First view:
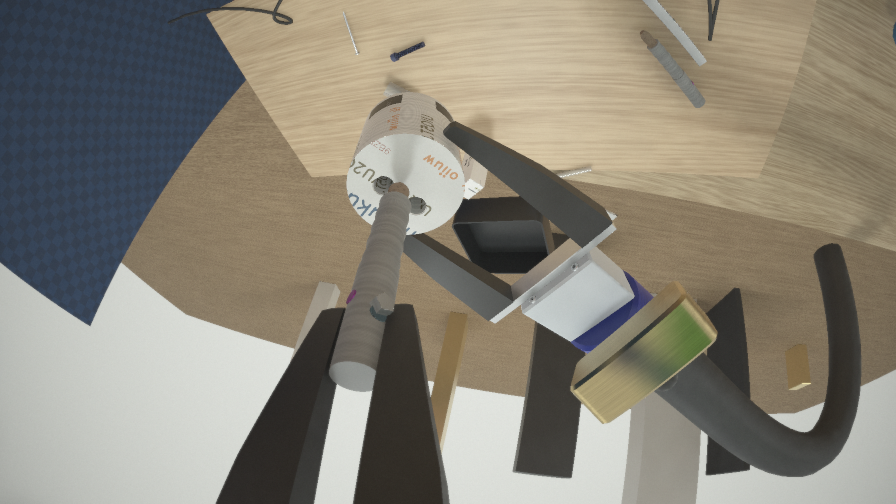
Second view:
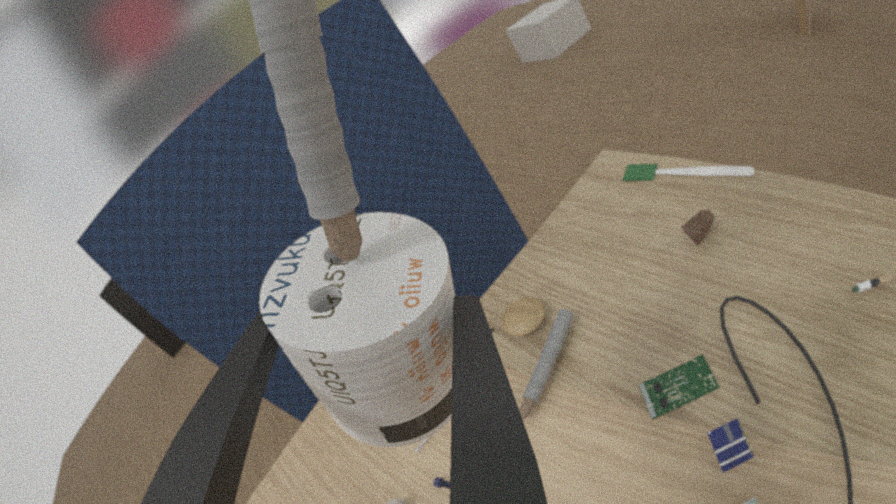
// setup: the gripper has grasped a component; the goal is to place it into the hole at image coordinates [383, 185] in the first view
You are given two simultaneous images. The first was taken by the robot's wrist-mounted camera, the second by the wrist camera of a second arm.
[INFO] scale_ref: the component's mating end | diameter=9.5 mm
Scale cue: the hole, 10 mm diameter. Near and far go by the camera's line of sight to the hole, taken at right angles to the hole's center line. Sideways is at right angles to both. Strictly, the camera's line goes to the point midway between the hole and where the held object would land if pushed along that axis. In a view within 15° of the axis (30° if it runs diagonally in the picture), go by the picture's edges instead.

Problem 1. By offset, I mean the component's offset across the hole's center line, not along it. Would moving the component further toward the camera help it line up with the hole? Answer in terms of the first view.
No
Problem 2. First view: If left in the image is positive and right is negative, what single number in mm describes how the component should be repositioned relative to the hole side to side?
+8 mm
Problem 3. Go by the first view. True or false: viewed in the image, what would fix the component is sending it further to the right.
False
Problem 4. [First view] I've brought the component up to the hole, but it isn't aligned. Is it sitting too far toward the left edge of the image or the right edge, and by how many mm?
The right edge, 8 mm
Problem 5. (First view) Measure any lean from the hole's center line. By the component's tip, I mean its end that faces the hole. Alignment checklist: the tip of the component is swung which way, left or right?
right
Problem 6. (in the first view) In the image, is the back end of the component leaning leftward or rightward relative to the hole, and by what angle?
Leftward, 5°
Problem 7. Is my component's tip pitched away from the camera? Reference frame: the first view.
Yes.
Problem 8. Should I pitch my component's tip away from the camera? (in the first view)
No.
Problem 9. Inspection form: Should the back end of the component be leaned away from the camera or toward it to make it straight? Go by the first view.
The back end should be leaned 2° away from the camera.
